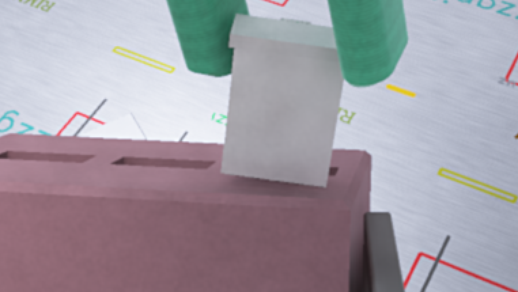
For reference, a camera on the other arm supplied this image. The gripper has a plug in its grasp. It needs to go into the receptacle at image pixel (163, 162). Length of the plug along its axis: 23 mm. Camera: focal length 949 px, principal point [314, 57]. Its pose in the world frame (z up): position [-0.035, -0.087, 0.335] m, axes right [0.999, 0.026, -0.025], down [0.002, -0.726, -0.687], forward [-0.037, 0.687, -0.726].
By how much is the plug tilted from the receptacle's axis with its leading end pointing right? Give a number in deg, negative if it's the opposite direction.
-4

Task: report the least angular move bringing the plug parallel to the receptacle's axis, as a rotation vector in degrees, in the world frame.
[-21, -5, 5]

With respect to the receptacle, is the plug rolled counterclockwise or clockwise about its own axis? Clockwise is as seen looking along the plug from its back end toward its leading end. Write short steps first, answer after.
Across its leading end, its midline runs from [223, 162] to [326, 176]
Matched to the receptacle, that would run from [224, 159] to [325, 179]
So it's rolled about 7° counterclockwise
So: Counterclockwise

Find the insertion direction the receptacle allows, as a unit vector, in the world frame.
[-0.03, -0.67, -0.74]

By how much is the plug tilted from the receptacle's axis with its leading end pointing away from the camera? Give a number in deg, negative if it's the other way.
22

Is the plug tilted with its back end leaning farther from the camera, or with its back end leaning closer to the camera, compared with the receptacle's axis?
Closer

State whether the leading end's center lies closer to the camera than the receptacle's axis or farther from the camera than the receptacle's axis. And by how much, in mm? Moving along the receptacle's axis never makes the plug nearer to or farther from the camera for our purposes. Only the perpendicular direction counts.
16.0 mm closer

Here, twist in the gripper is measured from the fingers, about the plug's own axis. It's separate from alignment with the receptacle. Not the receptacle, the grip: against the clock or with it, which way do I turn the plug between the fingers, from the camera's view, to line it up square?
with

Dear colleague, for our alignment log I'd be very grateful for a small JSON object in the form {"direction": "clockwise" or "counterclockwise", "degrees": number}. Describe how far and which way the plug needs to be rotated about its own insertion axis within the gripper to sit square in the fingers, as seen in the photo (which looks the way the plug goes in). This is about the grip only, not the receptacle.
{"direction": "clockwise", "degrees": 20}
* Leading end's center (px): [275, 169]
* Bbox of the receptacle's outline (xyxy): [109, 156, 216, 169]
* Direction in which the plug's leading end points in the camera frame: [-0.13, 0.89, 0.43]
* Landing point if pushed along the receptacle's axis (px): [274, 183]
